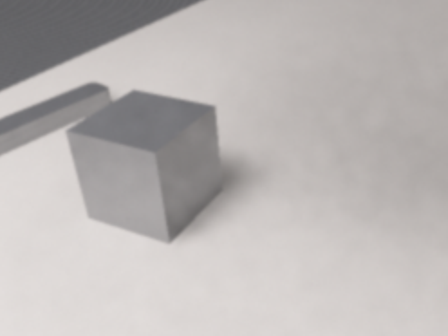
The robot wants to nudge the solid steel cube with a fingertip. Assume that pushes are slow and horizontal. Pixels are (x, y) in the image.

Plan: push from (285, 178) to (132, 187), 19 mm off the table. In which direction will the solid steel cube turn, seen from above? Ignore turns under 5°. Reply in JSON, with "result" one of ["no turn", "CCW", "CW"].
{"result": "CW"}
